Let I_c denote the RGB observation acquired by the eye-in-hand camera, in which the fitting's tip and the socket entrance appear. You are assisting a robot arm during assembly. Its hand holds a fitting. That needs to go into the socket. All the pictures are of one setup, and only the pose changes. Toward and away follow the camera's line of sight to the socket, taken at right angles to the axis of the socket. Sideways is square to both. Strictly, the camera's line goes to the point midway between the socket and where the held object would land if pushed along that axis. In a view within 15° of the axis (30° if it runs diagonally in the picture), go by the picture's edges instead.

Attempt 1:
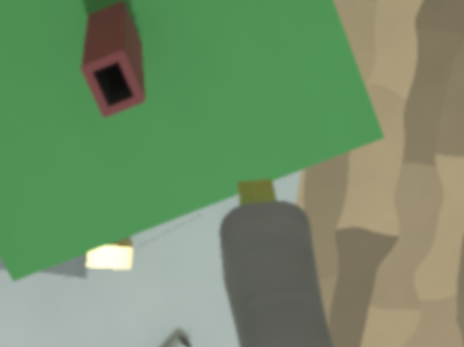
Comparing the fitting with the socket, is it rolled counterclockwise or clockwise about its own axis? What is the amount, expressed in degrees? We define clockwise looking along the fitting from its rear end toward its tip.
Clockwise, 17°
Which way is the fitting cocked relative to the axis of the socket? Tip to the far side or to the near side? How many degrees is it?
Near side, 1°
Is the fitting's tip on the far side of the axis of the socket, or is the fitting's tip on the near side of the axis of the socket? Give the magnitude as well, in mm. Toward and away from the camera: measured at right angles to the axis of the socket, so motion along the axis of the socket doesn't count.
Far side, 4 mm
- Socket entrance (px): (113,84)
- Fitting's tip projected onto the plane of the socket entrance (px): (223,87)

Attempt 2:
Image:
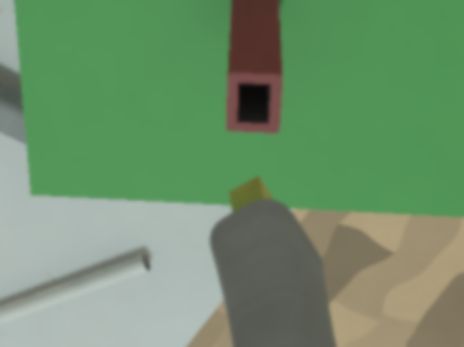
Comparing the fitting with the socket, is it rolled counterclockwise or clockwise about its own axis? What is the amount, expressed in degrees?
Counterclockwise, 32°
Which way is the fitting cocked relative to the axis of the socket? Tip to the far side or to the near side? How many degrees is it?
Far side, 9°
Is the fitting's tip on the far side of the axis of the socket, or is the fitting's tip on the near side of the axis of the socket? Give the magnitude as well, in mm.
Far side, 3 mm
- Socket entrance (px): (253,103)
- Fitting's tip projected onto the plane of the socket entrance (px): (256,115)

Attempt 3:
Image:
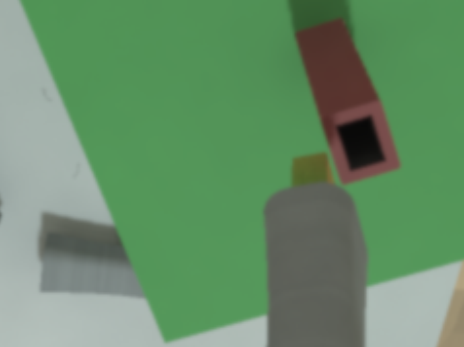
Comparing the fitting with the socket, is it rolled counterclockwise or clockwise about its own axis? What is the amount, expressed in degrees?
Clockwise, 3°
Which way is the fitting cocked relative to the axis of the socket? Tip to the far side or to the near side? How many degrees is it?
Near side, 2°
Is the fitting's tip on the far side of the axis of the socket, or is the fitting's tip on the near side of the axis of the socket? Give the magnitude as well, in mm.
Far side, 2 mm
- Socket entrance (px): (360,143)
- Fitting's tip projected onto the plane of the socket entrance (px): (313,167)

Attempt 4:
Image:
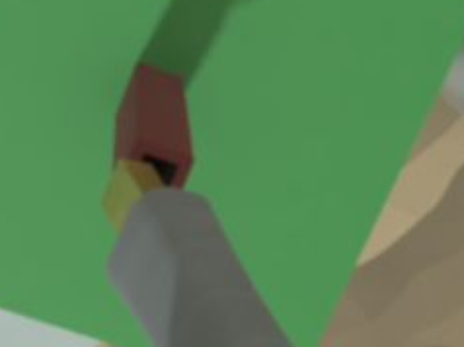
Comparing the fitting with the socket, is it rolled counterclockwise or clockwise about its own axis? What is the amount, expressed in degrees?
Clockwise, 2°
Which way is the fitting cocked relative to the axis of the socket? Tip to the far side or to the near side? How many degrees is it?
Near side, 9°
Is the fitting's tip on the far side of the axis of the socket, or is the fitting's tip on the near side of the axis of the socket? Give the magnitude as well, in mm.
Near side, 1 mm
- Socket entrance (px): (152,182)
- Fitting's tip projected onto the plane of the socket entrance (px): (124,176)

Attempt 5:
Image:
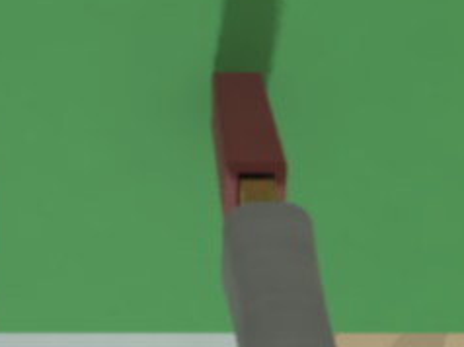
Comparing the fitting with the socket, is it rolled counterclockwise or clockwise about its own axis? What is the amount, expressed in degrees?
0°
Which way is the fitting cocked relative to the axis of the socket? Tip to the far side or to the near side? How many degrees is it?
0°
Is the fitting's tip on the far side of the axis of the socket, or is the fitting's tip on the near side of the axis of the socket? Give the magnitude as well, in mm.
0 mm
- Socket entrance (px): (255,196)
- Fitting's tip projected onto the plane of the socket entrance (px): (255,196)

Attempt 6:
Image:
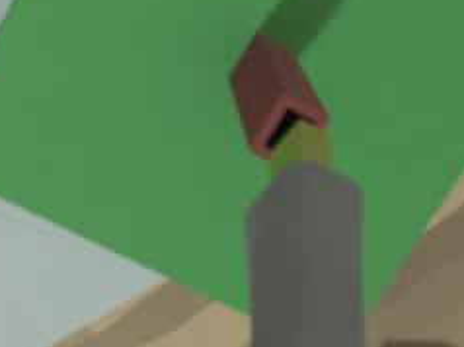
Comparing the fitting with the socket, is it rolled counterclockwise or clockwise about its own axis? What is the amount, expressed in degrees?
Clockwise, 3°
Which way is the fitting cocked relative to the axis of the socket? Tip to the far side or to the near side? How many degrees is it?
Near side, 11°
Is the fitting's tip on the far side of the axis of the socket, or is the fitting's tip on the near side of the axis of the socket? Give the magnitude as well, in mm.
Near side, 8 mm
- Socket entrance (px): (289,134)
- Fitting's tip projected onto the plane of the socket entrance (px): (279,96)

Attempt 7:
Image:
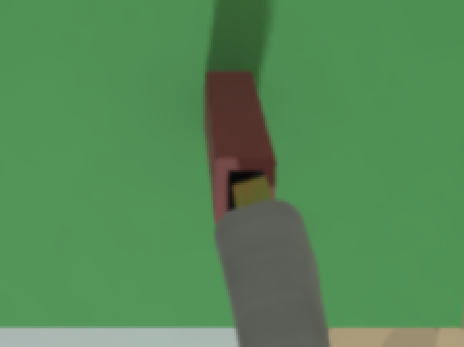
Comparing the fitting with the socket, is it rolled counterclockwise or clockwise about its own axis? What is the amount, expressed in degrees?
Counterclockwise, 18°
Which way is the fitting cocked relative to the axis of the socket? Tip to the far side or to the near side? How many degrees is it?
0°
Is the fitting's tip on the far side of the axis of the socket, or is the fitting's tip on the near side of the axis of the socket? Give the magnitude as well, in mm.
Near side, 1 mm
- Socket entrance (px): (245,192)
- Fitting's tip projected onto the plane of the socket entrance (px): (252,186)

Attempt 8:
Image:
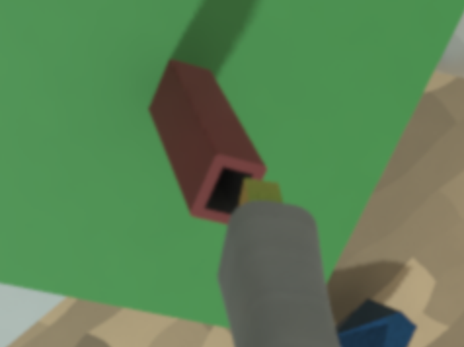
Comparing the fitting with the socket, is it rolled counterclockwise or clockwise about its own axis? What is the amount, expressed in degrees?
Counterclockwise, 12°
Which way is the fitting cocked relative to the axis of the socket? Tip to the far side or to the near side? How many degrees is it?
Far side, 8°
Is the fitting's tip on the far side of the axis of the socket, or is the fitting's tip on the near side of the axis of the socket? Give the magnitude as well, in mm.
Near side, 4 mm
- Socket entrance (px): (228,191)
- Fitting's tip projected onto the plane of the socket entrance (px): (238,168)
